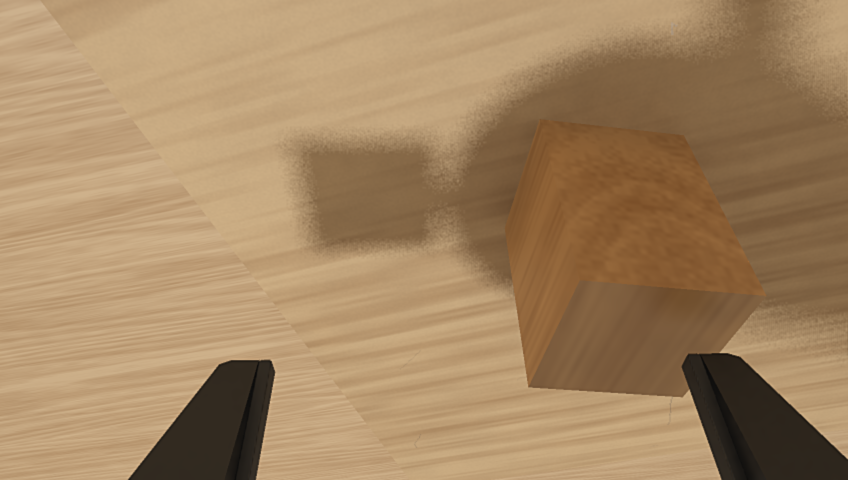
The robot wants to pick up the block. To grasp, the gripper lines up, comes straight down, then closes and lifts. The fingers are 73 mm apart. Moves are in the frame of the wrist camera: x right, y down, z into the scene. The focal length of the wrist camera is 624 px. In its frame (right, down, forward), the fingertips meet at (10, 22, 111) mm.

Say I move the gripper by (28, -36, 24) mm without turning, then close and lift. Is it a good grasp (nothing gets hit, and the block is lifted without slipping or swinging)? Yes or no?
Yes
